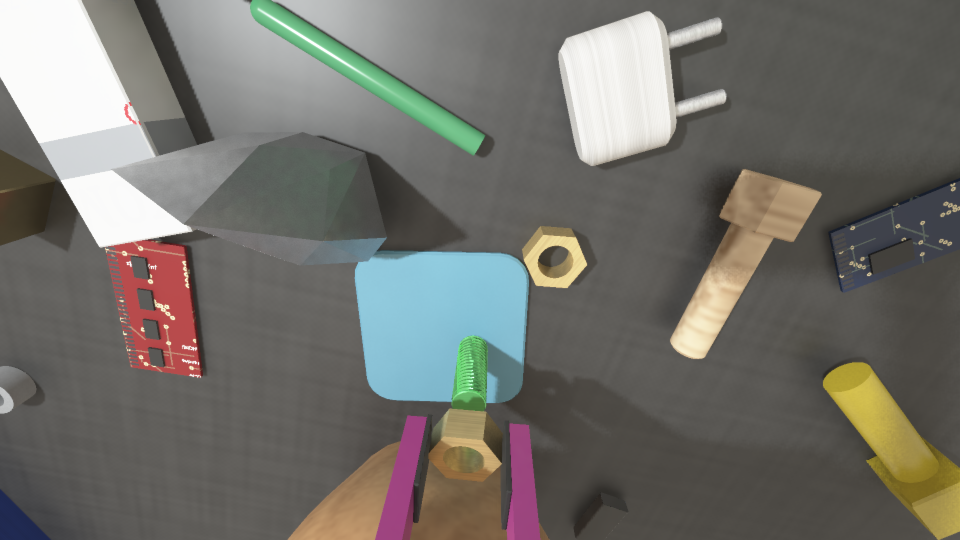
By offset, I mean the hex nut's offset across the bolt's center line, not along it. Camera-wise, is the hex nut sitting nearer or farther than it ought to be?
farther
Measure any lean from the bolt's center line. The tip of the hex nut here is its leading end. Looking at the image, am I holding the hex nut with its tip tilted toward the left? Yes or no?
No
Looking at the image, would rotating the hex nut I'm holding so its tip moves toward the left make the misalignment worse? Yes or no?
No
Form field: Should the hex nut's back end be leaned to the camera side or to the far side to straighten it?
The back end should be leaned 7° to the camera side.
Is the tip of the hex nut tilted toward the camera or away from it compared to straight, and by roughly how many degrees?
Toward the camera, 7°
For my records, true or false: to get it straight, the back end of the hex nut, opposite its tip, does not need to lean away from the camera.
True
